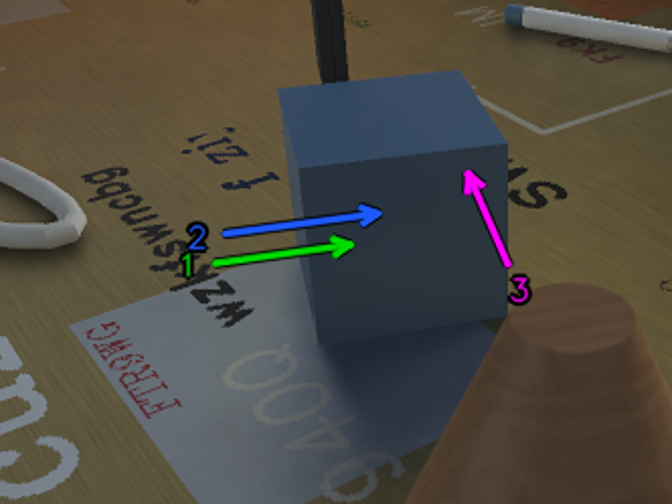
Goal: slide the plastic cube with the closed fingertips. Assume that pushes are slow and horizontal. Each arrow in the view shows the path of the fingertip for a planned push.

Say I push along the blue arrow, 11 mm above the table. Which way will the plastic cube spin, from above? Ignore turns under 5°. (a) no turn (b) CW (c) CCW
b

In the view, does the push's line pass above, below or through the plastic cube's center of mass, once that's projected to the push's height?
Above it

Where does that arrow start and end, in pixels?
From (225, 233) to (378, 213)
